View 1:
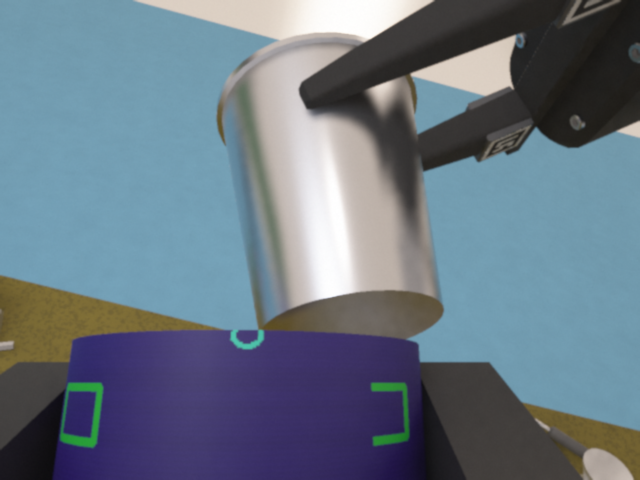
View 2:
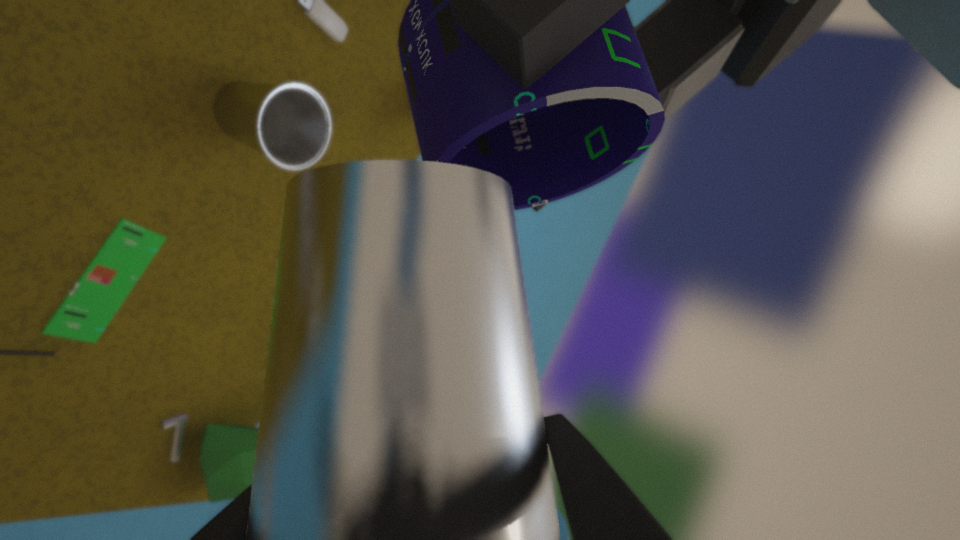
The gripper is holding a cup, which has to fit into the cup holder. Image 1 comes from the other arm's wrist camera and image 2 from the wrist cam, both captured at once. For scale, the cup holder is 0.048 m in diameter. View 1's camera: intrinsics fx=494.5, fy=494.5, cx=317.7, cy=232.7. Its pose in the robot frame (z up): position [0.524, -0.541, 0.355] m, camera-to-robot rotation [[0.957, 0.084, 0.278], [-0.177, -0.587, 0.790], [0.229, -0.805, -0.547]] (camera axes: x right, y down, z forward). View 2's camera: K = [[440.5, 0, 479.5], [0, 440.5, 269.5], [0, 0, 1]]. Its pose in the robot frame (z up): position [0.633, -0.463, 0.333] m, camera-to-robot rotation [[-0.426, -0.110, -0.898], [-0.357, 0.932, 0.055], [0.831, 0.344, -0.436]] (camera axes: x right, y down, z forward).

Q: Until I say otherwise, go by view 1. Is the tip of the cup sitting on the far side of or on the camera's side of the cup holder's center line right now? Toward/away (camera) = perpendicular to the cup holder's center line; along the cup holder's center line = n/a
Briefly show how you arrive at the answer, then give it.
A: View 1: tip at (351, 327), cup holder at (252, 346)
View 2: tip at (403, 194), cup holder at (543, 164)
Let g be the gap along the axis, d the offset away from view 1's camera, and s the offset to the right in view 1
s ≈ 19.0 mm
In view 1 it looks 4.4 mm out along the axis: 1.0 g - 0.07 d + 0.01 s = 4.4
In view 2 it looks -27.0 mm across the axis (right is positive): -1.0 d + 0.09 s = -27.0
Solving: g = 6.2 mm, d = 28.7 mm
Answer: Far side
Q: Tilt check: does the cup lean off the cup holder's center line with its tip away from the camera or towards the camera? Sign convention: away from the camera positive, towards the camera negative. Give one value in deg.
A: -13
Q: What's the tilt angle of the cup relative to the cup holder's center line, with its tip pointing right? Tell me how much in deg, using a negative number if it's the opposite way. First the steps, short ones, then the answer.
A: Tip at (351, 327)
50 mm back along its center line: (323, 153)
If it were straight, that would be at (347, 129)
The difference has a component of 22.6 px left
At about 3.77 px/mm, that's 22.6 / 3.77 = 6.0 mm
Its tail end leans asin(6.0 / 50) = 7° that way, so its tip points right
Answer: +7
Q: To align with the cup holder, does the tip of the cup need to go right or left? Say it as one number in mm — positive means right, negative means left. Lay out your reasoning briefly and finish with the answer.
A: Tip at (351, 327), cup holder at (252, 346)
Gap along the axis ≈ 6.2 mm
Pushed straight in, it lands at (352, 355)
Its miss has a component of 97.7 px right
Scale that way ≈ 5.16 px/mm
Offset = 97.7 / 5.16 = 18.9 mm
Answer: -18.9
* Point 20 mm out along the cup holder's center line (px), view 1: (256, 231)
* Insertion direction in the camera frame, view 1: [0.00, 0.96, -0.29]
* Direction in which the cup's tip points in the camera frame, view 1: [0.12, 0.86, -0.49]
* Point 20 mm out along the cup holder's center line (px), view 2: (566, 245)
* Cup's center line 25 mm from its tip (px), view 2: (406, 324)
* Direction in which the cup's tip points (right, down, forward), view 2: [-0.03, -1.00, 0.07]
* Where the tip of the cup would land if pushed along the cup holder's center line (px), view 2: (397, 165)
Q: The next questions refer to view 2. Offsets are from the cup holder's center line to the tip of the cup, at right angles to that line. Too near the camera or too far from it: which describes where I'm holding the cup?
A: Too near the camera.
